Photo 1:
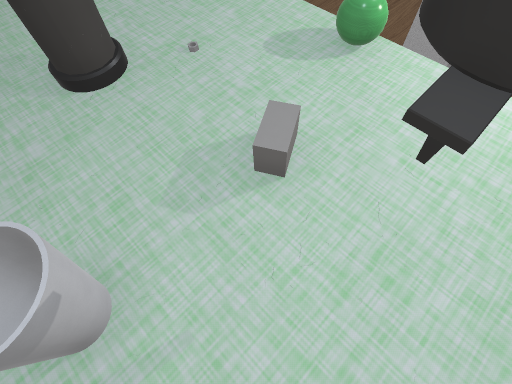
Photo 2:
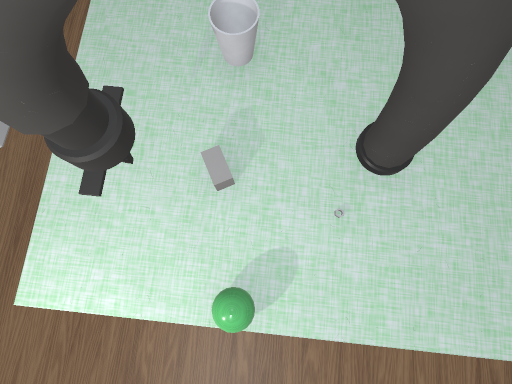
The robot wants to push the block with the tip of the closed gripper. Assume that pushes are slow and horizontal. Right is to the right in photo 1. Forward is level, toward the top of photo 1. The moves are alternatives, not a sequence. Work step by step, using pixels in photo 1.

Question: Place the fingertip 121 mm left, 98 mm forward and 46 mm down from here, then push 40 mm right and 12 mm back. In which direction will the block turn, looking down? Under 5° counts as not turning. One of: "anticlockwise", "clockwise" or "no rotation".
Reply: Center of mass: (277, 138)
Path: (247, 107) to (289, 115)
Looking along the push, its line passes 21 mm left of the center of mass.
Pushing on the left turns it clockwise.
Answer: clockwise

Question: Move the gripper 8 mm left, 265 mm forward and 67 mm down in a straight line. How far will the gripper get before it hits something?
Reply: Path of the gripper's tip: (422, 158) to (335, 25)
Height above the table: 78 mm to 12 mm
After 229 mm, a finger hits the ball at (352, 21).
Answer: About 229 mm

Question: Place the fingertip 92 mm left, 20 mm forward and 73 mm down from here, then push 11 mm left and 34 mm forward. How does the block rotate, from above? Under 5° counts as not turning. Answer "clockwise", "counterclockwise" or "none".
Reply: Center of mass: (277, 138)
Path: (278, 189) to (266, 159)
Looking along the push, its line passes 14 mm left of the center of mass.
Pushing on the left turns it clockwise.
Answer: clockwise

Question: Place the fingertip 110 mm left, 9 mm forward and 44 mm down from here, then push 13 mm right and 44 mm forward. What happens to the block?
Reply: Center of mass: (277, 138)
Path: (259, 184) to (273, 141)
The line of the push goes through the center of mass.
That leaves almost no lever to turn it.
Answer: It slides along with almost no turn.

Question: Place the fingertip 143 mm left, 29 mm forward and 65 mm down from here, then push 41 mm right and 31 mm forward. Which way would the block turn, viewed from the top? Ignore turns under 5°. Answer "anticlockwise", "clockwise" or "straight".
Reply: Center of mass: (277, 138)
Path: (224, 177) to (267, 149)
The line of the push goes through the center of mass.
The fingertip meets that side 54° from head-on, so it slides along it, and the force ends up right of the center of mass.
That turns it counterclockwise.
Answer: anticlockwise

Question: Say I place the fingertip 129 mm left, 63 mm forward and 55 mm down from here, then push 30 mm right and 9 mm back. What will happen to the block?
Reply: Center of mass: (277, 138)
Path: (238, 141) to (270, 148)
Looking along the push, its line passes 15 mm right of the center of mass.
Pushing on the right turns it counterclockwise.
Answer: It slides, and turns counterclockwise by about 30° (seen from above).

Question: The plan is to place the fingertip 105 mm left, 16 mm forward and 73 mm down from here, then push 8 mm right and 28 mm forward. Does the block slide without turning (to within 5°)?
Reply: Center of mass: (277, 138)
Path: (264, 192) to (272, 167)
Looking along the push, its line passes 2 mm right of the center of mass.
That leaves almost no lever to turn it.
Answer: Yes

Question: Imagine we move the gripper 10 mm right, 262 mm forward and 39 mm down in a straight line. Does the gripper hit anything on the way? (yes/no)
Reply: Path of the gripper's tip: (422, 158) to (354, 4)
Height above the table: 78 mm to 39 mm
After 221 mm, a finger hits the ball at (360, 16).
Answer: yes
